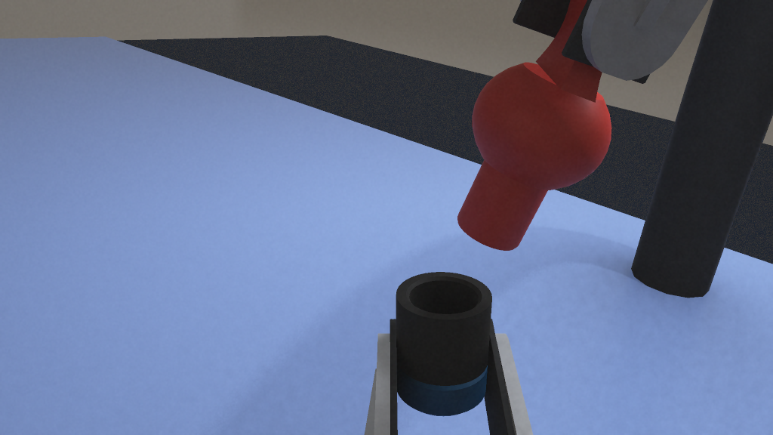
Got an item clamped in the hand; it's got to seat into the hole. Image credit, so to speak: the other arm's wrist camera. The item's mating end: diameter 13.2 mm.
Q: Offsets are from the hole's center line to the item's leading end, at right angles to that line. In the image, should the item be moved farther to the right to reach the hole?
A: No

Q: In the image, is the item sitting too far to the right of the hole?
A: Yes

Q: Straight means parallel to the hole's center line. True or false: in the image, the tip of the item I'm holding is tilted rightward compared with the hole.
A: False

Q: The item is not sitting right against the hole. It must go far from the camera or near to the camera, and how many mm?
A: Near to the camera, by 1 mm.

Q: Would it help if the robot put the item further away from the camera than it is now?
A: No
